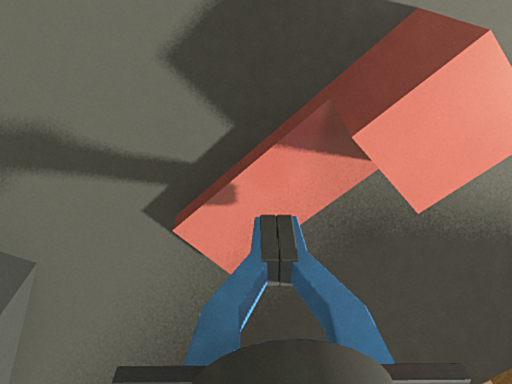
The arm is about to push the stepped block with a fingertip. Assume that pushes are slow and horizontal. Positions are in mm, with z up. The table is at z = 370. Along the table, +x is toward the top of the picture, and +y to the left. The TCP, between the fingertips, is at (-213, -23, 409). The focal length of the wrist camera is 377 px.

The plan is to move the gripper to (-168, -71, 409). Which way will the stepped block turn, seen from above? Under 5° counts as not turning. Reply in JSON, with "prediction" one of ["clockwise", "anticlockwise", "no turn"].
{"prediction": "no turn"}
